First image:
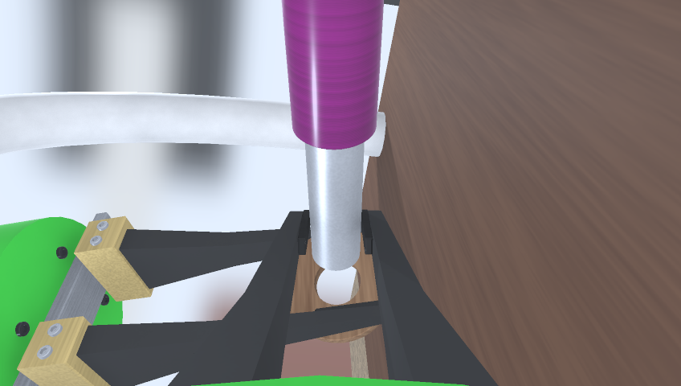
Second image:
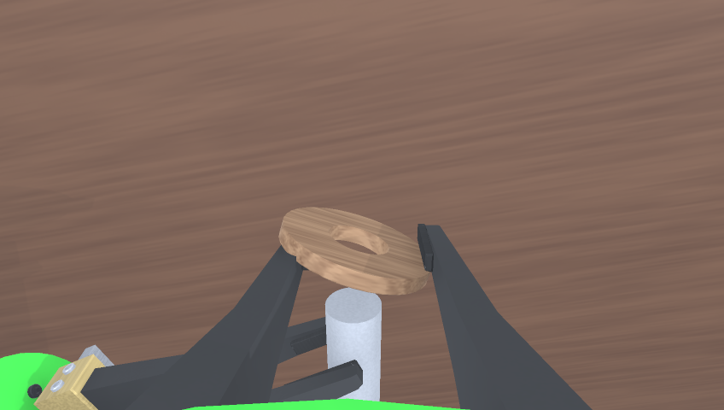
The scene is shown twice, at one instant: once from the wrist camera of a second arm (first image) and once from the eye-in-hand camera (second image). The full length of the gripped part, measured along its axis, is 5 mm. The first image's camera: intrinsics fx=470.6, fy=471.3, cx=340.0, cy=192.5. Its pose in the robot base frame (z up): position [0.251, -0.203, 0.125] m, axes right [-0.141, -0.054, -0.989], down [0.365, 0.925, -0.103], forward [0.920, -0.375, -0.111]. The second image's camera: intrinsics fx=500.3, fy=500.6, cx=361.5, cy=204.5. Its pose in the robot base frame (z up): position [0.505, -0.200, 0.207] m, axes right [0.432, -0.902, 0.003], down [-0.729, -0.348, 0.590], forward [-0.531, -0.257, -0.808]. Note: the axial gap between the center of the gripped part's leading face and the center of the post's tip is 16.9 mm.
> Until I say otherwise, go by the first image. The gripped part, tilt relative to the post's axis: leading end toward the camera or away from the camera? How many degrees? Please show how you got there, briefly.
Leading end at (337, 281)
10 mm back along its center line: (341, 289)
If it were straight, that would be at (337, 297)
The difference has a component of 6.7 px away from the camera
At about 2.19 px/mm, that's 6.7 / 2.19 = 3.1 mm
Its rear end leans asin(3.1 / 10) = 18° that way, so its leading end points toward the camera
=> Toward, 18 degrees
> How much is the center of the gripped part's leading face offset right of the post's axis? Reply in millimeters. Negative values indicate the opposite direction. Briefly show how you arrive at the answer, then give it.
Leading end at (337, 281), post at (336, 251)
Gap along the axis ≈ 16.9 mm
Pushed straight on, it lands at (336, 251)
Its miss has a component of 0.9 px right
Scale that way ≈ 2.94 px/mm
Offset = 0.9 / 2.94 = 0.3 mm
=> 0.3
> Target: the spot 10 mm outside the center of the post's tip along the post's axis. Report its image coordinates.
(336, 270)
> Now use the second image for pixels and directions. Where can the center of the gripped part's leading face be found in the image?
(353, 254)
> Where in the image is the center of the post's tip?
(353, 304)
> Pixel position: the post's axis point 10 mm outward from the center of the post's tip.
(353, 275)
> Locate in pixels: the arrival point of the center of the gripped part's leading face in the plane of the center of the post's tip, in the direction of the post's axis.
(354, 303)
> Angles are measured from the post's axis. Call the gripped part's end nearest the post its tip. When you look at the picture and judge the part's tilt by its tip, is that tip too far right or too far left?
The tip is too far left.
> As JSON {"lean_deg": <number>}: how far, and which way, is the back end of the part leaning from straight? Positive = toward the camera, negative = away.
{"lean_deg": -10}
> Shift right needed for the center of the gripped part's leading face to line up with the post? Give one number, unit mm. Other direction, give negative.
-0.3
